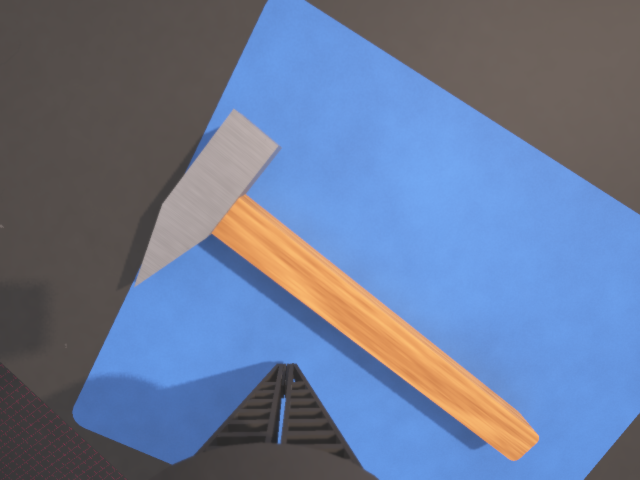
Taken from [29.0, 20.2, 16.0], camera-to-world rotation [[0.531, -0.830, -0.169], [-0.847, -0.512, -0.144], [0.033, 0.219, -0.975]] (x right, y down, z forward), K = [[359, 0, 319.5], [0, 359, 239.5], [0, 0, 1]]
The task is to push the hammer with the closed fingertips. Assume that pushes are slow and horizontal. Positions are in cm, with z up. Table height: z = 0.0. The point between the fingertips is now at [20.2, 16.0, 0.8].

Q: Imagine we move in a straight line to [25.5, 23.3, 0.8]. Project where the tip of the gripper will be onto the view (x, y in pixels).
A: [201, 192]

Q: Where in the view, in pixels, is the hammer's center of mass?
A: [237, 213]

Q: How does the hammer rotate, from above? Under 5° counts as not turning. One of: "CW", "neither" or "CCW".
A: CW
